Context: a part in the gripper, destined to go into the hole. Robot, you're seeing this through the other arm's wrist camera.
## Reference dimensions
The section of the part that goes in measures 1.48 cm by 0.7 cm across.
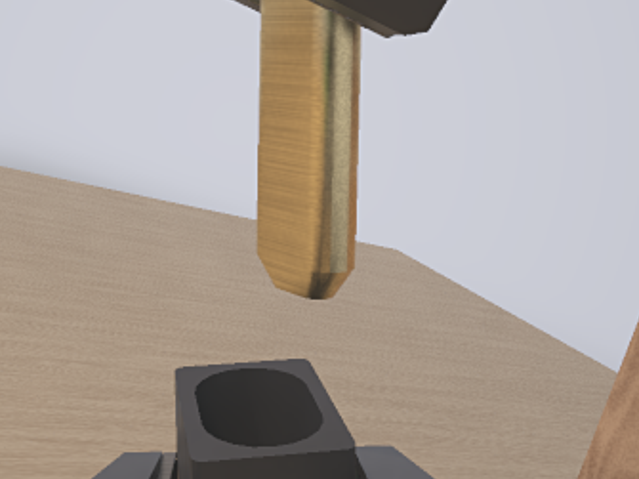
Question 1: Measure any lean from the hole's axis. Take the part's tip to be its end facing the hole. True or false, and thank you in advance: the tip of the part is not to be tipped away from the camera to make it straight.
False
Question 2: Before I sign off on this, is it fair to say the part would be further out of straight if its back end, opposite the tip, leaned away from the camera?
Yes
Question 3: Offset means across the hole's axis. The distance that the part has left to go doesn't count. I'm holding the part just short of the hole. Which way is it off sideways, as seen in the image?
Right.
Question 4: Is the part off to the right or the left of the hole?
It's off to the right.
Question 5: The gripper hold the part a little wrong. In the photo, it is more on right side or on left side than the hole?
Right side
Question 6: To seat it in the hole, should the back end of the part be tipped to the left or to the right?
left
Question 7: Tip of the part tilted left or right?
Left
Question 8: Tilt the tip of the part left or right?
Right
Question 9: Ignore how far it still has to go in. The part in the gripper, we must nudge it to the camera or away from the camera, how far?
To the camera, 6 mm.
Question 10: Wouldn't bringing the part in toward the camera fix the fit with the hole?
Yes
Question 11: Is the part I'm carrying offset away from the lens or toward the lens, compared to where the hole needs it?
It's offset away from the lens.
